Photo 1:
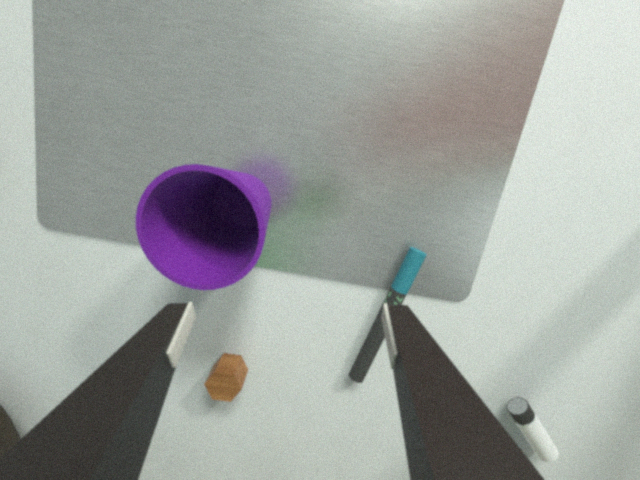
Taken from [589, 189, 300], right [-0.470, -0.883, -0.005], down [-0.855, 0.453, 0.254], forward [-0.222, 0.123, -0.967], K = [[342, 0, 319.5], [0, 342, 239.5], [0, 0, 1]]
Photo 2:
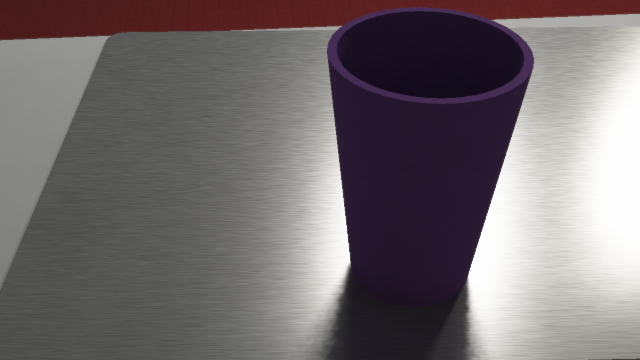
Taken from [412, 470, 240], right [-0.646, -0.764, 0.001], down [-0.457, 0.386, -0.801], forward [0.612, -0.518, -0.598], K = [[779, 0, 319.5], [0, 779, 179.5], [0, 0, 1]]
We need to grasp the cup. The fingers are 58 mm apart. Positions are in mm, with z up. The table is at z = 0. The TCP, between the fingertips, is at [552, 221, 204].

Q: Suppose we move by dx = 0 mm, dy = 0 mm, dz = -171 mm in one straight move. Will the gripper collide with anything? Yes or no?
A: Yes

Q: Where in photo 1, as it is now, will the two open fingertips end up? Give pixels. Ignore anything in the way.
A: [272, 212] and [345, 212]

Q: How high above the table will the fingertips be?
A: 32 mm

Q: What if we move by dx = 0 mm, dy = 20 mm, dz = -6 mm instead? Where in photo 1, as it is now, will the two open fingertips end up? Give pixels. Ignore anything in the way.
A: [151, 326] and [325, 327]

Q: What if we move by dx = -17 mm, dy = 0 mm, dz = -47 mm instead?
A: [253, 293] and [380, 294]

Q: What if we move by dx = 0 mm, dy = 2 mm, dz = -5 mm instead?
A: [194, 304] and [374, 306]

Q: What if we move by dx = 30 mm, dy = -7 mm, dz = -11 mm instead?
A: [172, 207] and [354, 208]
